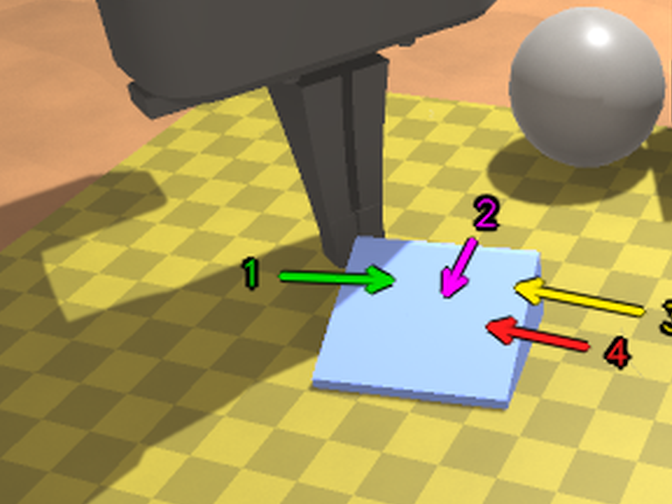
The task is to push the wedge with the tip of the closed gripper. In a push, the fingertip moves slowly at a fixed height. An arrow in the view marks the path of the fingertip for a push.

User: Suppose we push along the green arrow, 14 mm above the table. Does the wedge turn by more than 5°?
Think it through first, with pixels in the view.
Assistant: The push goes from (282, 276) to (389, 280).
In the view, it goes mostly right.
The center of mass is at (435, 316). Projected to the push's height, it's at (433, 296).
The push's line passes above the center of mass.
Pushing right, above the center of mass, turns it clockwise.
Answer: Yes
